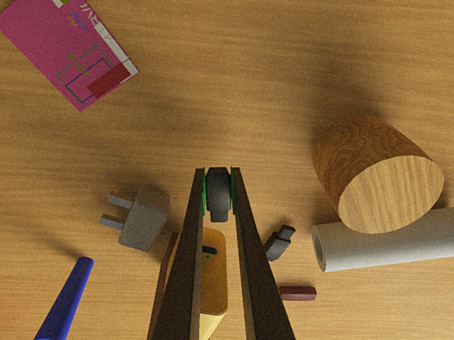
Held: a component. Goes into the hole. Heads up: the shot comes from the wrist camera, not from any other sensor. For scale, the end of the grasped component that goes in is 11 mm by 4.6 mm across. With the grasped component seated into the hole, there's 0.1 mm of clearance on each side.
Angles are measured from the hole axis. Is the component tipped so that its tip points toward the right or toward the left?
Its tip points toward the right.
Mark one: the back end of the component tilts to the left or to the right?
left
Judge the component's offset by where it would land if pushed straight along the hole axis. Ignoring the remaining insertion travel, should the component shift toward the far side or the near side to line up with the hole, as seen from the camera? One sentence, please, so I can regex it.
It should shift toward the near side.
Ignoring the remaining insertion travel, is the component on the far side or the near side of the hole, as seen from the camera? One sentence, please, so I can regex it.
It is on the far side.
